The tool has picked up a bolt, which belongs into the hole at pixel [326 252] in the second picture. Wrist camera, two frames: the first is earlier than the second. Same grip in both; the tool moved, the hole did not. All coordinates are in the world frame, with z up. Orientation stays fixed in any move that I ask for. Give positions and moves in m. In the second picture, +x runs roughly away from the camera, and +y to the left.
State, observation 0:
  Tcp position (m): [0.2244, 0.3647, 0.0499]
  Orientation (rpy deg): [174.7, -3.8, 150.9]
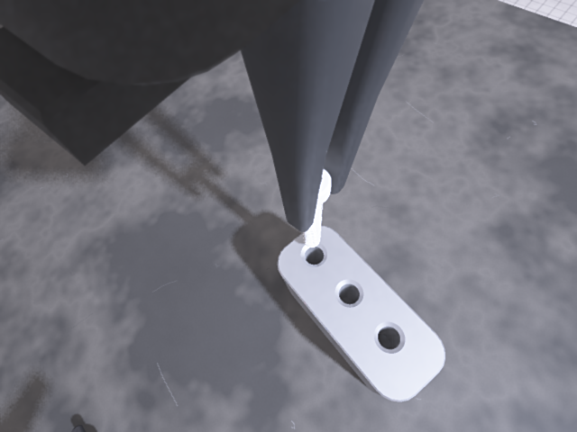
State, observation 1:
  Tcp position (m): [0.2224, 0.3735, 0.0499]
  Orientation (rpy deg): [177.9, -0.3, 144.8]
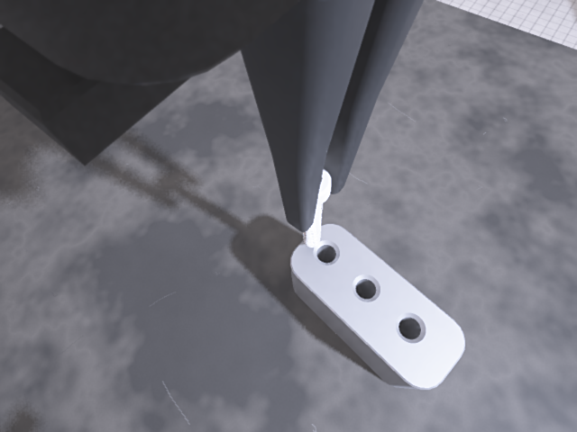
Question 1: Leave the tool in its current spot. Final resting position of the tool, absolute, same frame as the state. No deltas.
[0.2224, 0.3735, 0.0499]
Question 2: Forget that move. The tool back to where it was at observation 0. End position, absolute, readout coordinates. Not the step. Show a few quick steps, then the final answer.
Now at [0.2224, 0.3735, 0.0499]
Move by [0.0020, -0.0088, 0.0000]
x: 0.2224 + 0.0020 = 0.2244
y: 0.3735 - 0.0088 = 0.3647
z: 0.0499 + 0.0000 = 0.0499
Final answer: [0.2244, 0.3647, 0.0499]
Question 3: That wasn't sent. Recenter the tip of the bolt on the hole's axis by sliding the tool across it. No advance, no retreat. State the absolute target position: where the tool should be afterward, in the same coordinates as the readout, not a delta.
[0.2181, 0.3663, 0.0499]
